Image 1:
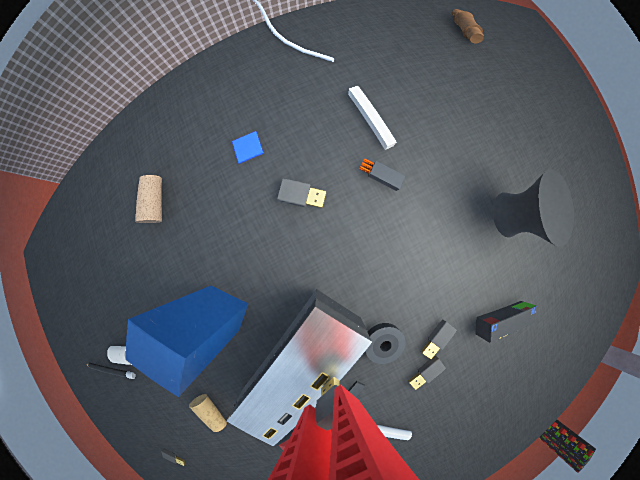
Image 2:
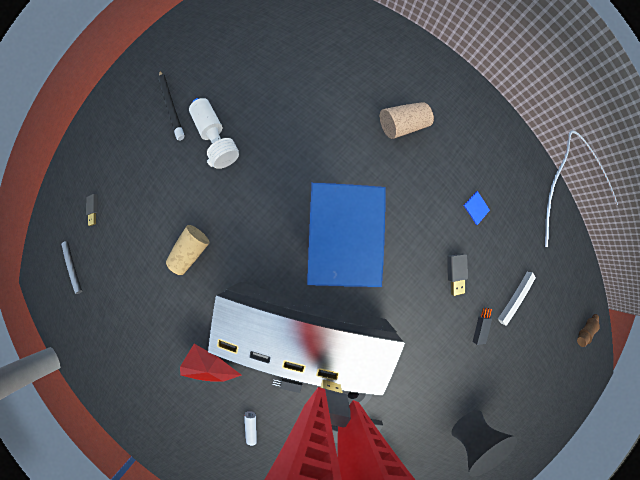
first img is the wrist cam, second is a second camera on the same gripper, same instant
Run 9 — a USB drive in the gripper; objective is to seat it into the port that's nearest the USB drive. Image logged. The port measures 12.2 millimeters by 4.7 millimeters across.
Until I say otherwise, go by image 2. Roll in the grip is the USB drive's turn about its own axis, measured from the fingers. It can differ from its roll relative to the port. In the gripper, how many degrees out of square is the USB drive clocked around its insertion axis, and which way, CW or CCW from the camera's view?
9° CCW
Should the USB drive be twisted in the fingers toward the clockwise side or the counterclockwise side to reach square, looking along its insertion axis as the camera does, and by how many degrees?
the clockwise side, 9 degrees
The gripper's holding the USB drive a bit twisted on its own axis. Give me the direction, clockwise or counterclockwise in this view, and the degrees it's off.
Counterclockwise, 9°
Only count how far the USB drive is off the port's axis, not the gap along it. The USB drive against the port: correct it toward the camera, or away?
toward the camera
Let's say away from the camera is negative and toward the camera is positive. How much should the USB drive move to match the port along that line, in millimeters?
+6 mm
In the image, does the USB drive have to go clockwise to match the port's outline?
No.
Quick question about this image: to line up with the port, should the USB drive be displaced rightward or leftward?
It should be displaced leftward.
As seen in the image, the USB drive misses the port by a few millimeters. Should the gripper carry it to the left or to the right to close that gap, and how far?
To the left, 1 mm
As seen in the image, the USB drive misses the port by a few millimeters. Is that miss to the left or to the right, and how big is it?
To the right, 1 mm
